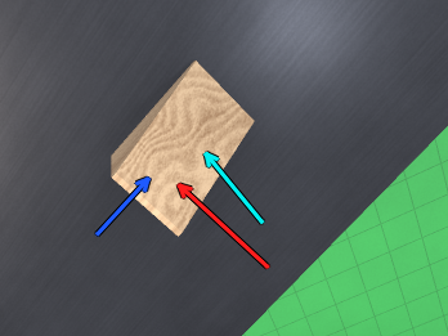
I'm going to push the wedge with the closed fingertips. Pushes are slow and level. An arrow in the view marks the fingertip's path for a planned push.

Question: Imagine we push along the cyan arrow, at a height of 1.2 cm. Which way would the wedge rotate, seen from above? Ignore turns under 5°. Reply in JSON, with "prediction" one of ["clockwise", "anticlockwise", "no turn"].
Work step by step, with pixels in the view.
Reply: The push goes from (261, 221) to (206, 154).
In the view, it goes mostly up.
The center of mass is at (172, 157).
The push's line passes right of the center of mass.
Pushing up, right of the center of mass, turns it counterclockwise.
Answer: {"prediction": "anticlockwise"}
